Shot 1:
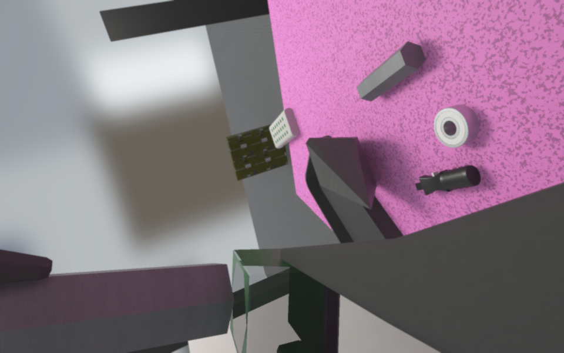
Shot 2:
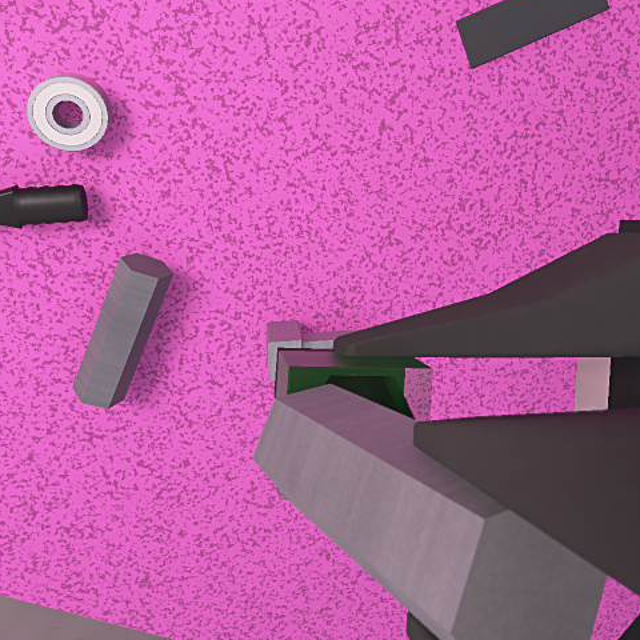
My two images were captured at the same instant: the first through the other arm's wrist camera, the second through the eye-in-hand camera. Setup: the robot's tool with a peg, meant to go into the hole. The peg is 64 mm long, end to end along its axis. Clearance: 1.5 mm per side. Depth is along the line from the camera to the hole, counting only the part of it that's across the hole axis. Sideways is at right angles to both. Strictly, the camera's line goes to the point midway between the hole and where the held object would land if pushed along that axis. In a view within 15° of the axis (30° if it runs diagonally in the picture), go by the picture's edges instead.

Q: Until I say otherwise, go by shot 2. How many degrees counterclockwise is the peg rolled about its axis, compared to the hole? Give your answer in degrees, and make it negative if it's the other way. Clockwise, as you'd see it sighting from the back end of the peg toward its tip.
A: 12
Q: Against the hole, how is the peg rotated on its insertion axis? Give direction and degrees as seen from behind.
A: Anticlockwise 12°
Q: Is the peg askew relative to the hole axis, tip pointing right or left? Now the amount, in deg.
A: left, 14 degrees
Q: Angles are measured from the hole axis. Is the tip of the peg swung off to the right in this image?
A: No.
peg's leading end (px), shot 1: (220, 295)
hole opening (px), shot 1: (238, 306)
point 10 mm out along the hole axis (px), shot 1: (200, 308)
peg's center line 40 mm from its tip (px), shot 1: (58, 315)
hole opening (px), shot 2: (359, 433)
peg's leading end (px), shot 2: (310, 441)
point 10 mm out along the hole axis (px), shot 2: (370, 448)
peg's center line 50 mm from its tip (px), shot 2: (463, 541)
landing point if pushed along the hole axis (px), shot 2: (307, 435)
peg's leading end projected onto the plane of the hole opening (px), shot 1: (233, 295)
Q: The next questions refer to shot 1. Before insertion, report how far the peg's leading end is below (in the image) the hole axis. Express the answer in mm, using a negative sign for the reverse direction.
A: -3.1
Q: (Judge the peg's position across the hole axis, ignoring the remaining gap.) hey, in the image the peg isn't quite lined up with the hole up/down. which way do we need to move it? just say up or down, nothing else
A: down
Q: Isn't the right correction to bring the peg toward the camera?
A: Yes
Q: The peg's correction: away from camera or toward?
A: Toward the camera.
